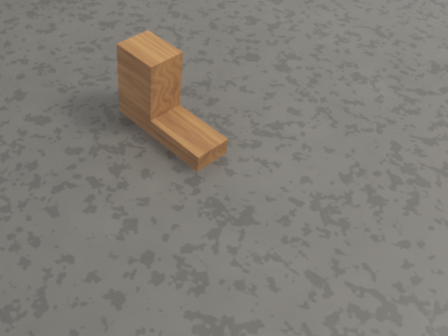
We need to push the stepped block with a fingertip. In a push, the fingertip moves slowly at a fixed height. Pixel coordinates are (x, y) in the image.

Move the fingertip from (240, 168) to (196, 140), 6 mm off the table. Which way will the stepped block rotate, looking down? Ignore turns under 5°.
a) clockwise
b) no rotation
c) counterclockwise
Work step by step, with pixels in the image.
In the image, it goes mostly left.
The center of mass is at (157, 94). Projected to the push's height, it's at (157, 115).
The push's line passes through the center of mass.
Pushing left, through the center of mass, slides it with almost no turn.
Answer: b
